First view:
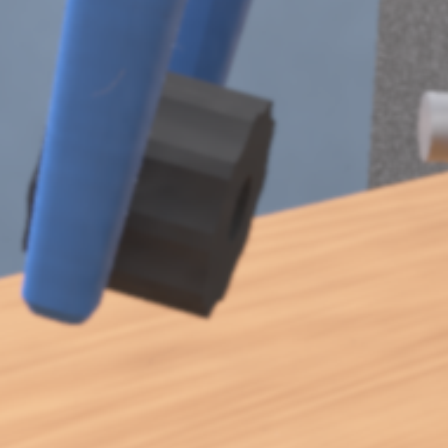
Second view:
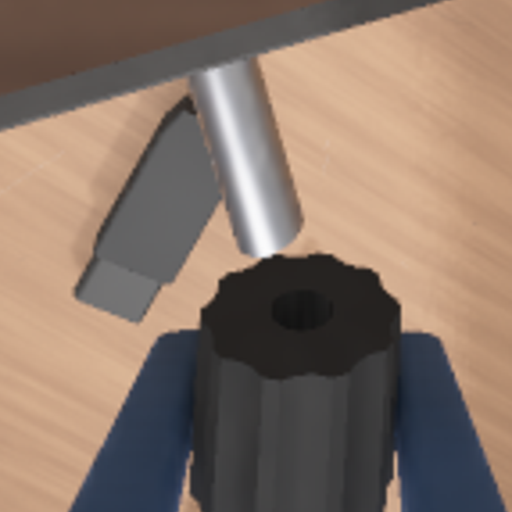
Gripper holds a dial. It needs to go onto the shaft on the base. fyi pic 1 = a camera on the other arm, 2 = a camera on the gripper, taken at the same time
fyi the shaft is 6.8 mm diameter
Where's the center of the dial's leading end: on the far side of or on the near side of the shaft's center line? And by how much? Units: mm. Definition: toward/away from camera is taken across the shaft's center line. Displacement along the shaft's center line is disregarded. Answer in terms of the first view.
Far side, 3 mm
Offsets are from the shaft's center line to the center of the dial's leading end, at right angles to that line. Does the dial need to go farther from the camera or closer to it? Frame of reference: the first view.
Closer to the camera, by 3 mm.
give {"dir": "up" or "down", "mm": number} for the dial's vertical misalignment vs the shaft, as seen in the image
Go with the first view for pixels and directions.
{"dir": "down", "mm": 8}
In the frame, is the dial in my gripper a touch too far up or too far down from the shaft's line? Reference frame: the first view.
down
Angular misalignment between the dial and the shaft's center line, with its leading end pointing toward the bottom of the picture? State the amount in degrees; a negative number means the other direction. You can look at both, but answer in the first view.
14.8
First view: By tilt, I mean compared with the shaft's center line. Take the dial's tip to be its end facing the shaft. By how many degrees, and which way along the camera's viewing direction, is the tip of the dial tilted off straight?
14.7° toward the camera
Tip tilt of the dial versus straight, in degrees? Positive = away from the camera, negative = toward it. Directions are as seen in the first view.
-14.7°
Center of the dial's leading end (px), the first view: x=240, y=209
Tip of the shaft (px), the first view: x=424, y=126
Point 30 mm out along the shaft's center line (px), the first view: x=115, y=119
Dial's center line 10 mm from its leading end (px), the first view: x=143, y=181
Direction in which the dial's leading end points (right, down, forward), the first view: [0.96, 0.27, -0.07]
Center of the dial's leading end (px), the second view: x=301, y=309
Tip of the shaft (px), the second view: x=270, y=228
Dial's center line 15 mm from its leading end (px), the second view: x=294, y=450
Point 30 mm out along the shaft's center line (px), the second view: x=344, y=479
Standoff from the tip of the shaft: 18 mm
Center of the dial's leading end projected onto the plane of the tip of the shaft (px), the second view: x=261, y=171
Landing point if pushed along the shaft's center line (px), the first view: x=416, y=212
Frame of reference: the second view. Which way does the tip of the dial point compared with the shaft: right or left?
Right
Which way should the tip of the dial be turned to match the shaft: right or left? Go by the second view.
Left
